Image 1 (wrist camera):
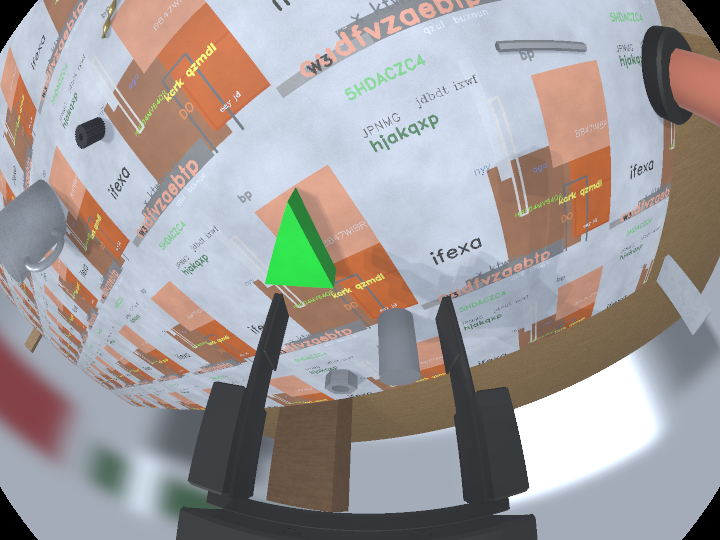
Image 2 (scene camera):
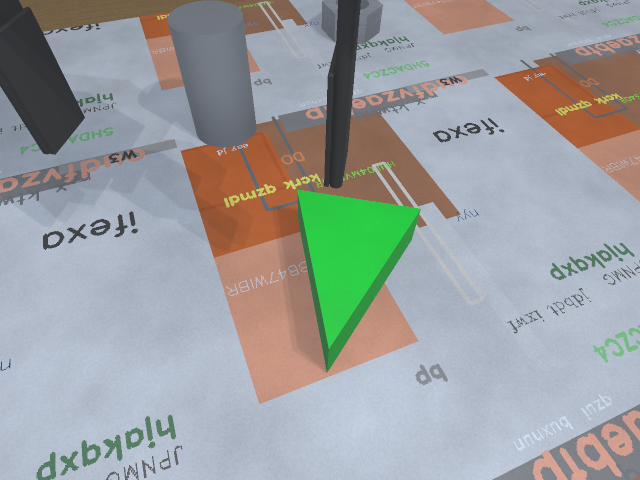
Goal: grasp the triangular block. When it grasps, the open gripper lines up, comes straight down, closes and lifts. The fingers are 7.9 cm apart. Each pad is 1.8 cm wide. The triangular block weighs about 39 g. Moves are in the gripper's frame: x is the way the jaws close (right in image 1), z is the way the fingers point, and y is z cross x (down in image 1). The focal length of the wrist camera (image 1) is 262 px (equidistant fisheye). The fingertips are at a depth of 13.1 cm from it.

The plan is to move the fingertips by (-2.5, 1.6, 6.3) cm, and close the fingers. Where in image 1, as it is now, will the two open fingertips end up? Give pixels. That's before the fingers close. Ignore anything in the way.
(277, 254) and (383, 255)

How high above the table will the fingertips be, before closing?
1.2 cm

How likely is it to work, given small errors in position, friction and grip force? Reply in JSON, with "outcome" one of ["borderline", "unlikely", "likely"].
{"outcome": "unlikely"}
